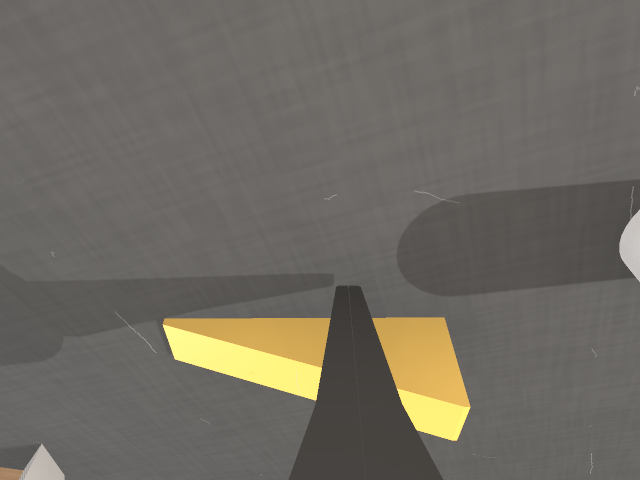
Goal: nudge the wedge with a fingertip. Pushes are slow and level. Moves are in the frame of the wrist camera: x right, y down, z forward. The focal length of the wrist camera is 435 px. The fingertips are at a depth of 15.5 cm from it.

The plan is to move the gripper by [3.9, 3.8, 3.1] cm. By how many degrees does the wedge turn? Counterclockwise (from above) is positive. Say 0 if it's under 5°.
-26

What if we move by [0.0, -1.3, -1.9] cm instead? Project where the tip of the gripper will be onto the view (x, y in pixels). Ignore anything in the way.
[351, 256]

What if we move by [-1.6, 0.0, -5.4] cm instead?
[294, 317]
